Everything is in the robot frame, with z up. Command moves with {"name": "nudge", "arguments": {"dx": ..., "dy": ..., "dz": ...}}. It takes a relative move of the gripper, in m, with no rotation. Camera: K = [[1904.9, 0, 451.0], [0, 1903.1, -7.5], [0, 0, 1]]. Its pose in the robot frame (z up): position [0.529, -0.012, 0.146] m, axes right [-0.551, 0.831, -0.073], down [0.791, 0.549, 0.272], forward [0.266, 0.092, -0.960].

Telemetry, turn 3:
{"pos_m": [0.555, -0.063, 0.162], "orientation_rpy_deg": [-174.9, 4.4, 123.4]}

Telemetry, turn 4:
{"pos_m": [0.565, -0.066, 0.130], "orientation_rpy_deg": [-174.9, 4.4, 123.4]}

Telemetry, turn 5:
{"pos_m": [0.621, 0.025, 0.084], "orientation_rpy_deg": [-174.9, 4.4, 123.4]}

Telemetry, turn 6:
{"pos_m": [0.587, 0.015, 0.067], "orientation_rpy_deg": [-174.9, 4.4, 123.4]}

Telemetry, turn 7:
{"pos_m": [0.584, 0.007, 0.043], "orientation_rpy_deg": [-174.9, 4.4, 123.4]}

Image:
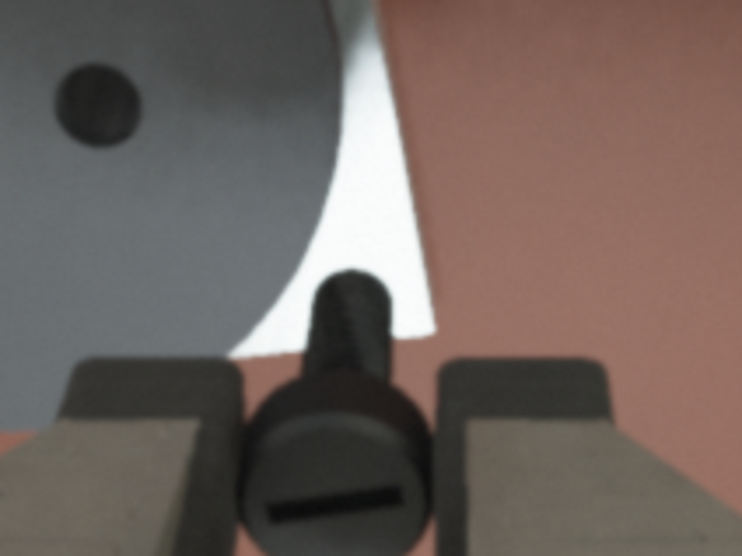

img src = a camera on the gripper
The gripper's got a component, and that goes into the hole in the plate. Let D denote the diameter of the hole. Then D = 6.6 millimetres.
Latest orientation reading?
[-174.9, 4.4, 123.4]

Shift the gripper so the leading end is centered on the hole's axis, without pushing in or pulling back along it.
{"name": "nudge", "arguments": {"dx": 0.004, "dy": -0.022, "dz": 0.000}}
